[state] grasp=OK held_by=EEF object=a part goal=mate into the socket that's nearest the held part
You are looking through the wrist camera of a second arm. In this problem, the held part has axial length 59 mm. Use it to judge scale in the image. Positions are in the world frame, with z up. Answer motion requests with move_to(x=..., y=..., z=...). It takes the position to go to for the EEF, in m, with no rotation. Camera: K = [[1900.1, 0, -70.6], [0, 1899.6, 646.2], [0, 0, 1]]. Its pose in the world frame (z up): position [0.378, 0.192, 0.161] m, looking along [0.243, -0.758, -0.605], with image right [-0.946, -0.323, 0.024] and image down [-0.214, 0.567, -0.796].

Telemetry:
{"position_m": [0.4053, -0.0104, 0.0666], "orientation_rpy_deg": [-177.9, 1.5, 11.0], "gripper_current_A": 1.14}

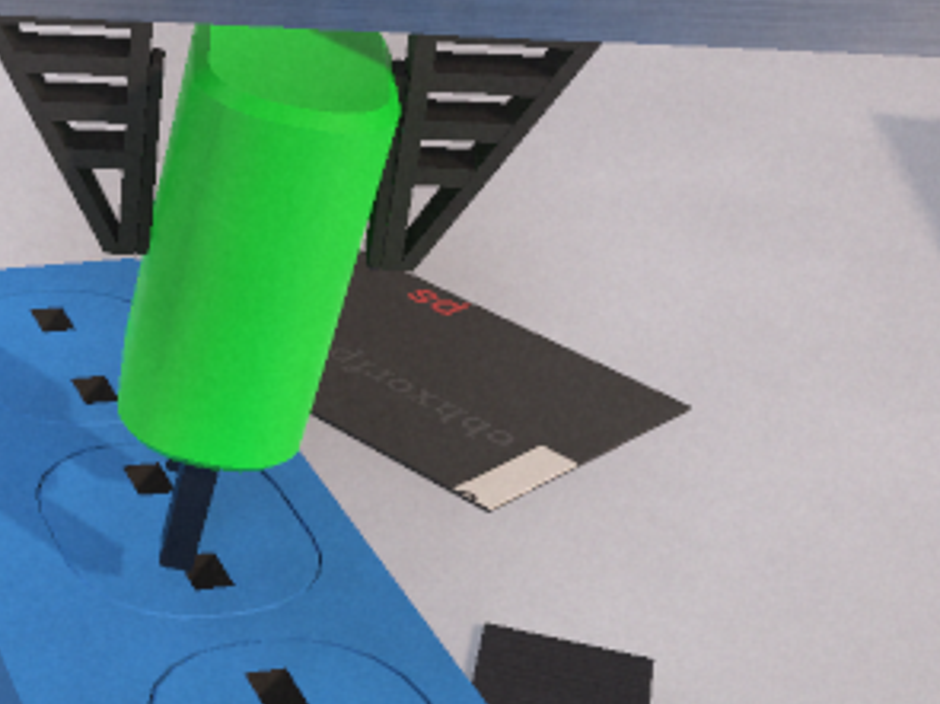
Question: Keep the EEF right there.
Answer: move_to(x=0.4053, y=-0.0104, z=0.0666)
